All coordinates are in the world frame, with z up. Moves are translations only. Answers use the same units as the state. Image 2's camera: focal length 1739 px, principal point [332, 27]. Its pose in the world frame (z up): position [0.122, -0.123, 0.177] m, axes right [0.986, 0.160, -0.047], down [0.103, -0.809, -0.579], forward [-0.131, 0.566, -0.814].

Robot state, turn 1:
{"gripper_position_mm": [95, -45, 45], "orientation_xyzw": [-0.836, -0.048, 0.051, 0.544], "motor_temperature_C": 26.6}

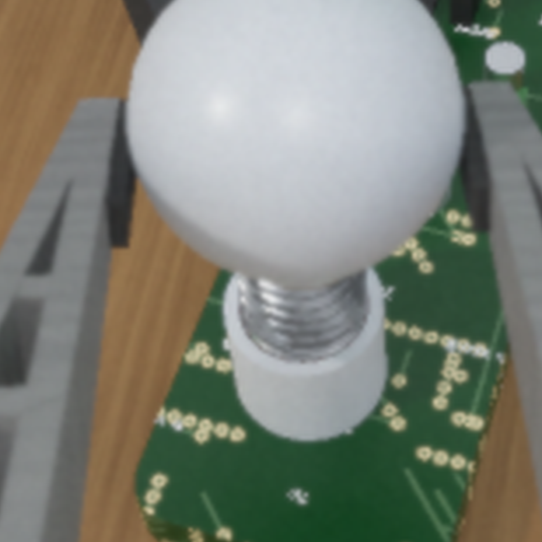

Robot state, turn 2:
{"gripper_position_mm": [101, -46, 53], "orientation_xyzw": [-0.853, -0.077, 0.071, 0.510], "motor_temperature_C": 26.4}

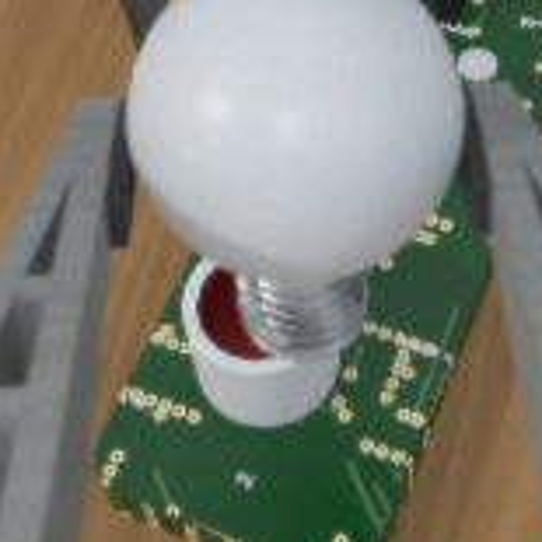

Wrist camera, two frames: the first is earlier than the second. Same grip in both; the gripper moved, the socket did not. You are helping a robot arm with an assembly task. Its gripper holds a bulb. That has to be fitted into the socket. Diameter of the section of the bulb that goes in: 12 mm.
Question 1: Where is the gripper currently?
[101, -46, 53]
